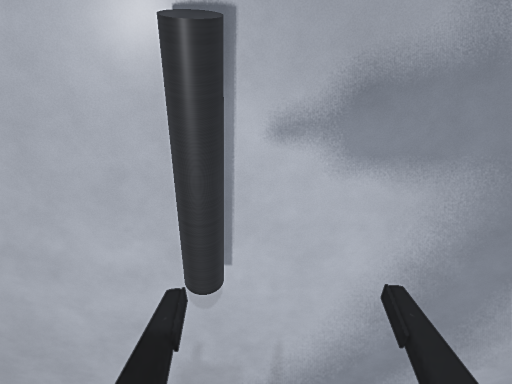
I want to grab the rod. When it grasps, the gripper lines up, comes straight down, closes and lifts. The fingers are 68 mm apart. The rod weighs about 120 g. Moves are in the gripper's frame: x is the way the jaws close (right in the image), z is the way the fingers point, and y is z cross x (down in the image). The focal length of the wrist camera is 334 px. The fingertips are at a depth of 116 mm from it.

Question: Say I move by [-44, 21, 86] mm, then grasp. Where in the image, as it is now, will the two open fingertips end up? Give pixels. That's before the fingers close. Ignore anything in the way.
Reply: [139, 198] and [254, 196]

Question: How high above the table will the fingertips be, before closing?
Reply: 29 mm

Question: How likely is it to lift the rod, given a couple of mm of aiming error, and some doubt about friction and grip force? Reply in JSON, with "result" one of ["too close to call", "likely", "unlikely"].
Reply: {"result": "unlikely"}
